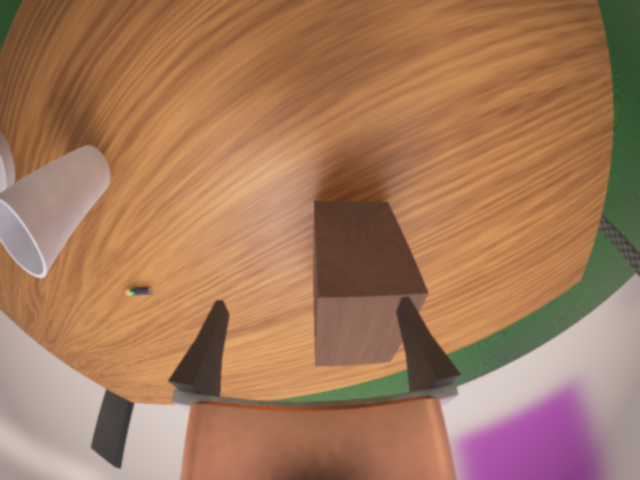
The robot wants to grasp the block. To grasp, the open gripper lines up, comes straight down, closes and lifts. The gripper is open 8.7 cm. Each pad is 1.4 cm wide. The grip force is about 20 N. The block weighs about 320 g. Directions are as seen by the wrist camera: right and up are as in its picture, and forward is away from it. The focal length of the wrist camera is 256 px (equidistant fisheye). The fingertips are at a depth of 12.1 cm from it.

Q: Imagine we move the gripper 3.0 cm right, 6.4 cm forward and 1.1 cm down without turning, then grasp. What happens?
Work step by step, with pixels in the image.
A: Open fingertips: [296, 301] and [410, 296]
Their height above the table: 6.3 cm
Way in: clear.
The fingers overlap it by 3.4 cm from their tips.
Width at the pads: 6.1 cm
Once gripped, the pads press on it head-on.
Weight: about 320 g
Center of mass: [354, 284], 0.3 cm horizontally from the middle of where it's gripped
The pads can hold that.
Answer: It's held firmly, and lifts cleanly.
